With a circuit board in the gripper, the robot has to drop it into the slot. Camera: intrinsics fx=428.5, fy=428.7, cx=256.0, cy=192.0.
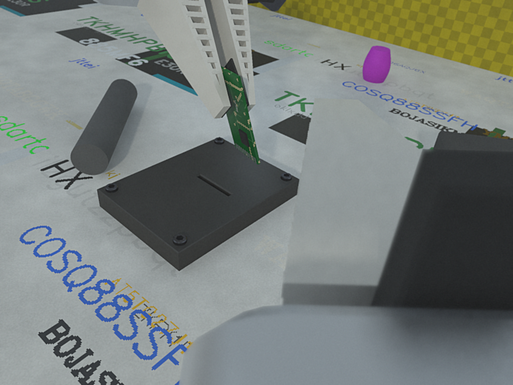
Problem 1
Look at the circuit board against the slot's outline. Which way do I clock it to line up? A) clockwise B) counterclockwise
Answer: B

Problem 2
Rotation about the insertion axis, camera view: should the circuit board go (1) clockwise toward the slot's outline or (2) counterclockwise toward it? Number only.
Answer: 2

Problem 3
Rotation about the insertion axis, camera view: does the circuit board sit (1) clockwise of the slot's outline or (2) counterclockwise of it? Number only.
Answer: 1

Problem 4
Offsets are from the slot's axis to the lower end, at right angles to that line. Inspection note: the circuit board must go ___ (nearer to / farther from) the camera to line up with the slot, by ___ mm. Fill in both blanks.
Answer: Nearer to, 13 mm

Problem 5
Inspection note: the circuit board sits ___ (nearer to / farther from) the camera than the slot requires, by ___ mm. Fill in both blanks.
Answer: Farther from, 13 mm

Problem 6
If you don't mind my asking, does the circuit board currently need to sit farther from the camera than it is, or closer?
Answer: closer

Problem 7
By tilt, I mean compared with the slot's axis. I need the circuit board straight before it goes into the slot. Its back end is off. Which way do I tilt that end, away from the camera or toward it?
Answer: Away from the camera.

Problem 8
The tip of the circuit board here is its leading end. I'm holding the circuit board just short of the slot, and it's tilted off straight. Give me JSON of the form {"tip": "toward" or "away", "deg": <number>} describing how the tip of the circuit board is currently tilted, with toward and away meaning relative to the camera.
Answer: {"tip": "away", "deg": 5}

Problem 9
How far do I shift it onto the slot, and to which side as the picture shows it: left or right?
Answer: 18 mm to the left

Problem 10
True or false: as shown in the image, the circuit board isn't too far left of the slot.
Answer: True

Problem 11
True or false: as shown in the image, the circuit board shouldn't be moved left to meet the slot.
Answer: False

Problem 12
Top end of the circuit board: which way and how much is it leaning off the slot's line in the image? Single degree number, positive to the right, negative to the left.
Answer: -15°

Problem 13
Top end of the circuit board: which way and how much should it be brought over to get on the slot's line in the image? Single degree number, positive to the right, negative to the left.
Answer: 15°

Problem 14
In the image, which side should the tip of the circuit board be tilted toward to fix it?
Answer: Left
